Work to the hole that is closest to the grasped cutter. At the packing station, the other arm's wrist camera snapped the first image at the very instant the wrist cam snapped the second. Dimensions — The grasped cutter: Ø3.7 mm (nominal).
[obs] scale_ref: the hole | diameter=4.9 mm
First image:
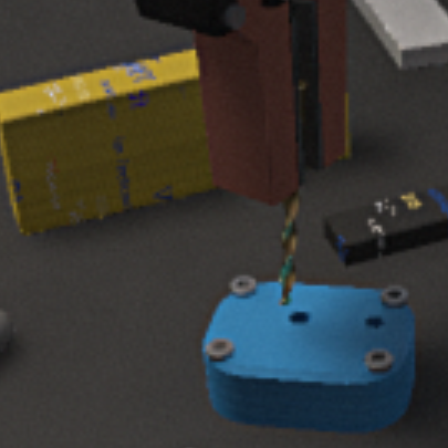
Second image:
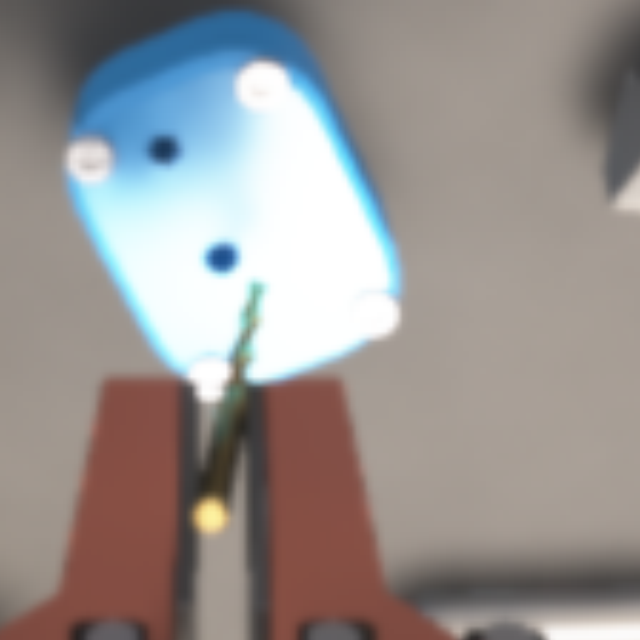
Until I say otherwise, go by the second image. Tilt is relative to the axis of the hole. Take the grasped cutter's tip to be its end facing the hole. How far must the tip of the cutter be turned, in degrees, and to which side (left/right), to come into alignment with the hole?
7 degrees, left
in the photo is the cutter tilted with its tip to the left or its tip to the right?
right
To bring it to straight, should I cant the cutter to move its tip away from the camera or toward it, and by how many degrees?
Tip toward the camera, 3°
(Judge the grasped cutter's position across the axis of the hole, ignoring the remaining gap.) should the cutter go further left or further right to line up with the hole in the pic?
further left
